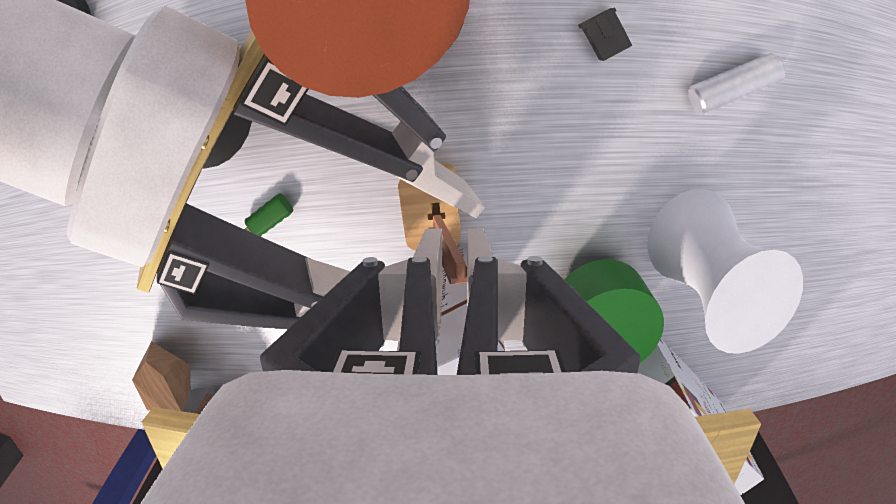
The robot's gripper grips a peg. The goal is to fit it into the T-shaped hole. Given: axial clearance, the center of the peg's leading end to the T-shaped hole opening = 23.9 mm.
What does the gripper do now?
Swing the peg's tail end 11° left and 5° to the far side, pivoting on its tip. Roll it 4° counterclockwise, as seen from its tail end. Shift the peg 1.1 mm left and 3.5 mm to the far side. Then push it straight in.

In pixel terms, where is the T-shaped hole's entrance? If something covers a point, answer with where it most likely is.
[435, 211]

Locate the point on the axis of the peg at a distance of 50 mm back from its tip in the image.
[457, 266]

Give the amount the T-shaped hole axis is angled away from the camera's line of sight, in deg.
21°

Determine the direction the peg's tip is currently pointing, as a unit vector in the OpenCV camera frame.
[-0.17, -0.37, 0.91]

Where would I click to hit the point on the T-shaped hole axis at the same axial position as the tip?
[433, 229]

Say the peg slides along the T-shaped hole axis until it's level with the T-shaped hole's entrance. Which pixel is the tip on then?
[438, 205]
